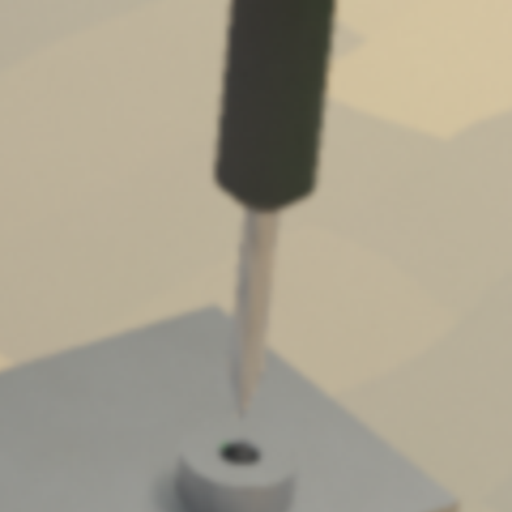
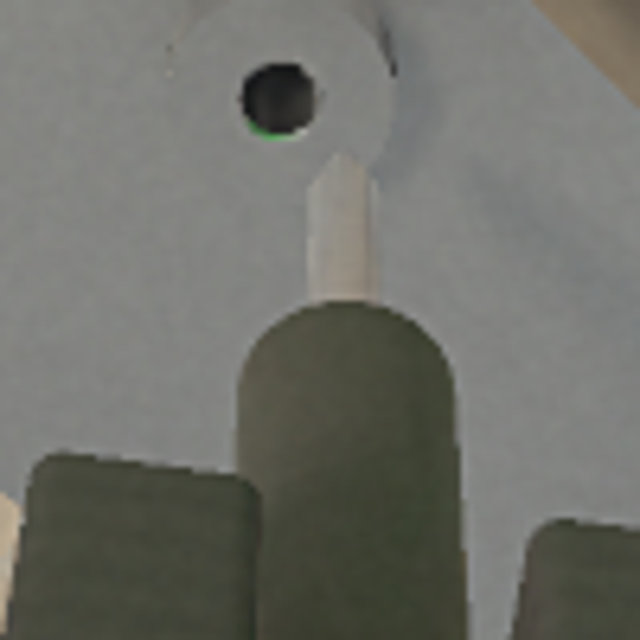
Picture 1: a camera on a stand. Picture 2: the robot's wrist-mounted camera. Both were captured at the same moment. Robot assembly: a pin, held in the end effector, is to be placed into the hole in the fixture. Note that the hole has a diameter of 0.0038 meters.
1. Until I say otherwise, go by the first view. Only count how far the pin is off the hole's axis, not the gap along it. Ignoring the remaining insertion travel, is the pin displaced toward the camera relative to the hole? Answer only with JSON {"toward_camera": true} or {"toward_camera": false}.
{"toward_camera": true}
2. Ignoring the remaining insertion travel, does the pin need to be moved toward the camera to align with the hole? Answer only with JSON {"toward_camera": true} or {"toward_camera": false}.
{"toward_camera": false}
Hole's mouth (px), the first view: (239, 452)
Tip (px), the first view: (240, 415)
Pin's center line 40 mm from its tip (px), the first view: (279, 35)
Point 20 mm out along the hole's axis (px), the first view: (262, 270)
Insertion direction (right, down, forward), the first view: [-0.06, 0.88, 0.48]
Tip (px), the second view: (343, 154)
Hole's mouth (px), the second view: (279, 101)
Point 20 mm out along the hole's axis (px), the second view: (268, 271)
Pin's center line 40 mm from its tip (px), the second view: (347, 569)
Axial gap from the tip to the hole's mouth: 6 mm
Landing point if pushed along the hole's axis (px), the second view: (345, 105)
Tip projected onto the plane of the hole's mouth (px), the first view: (233, 471)
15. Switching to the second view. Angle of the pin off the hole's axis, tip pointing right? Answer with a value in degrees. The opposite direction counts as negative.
-1
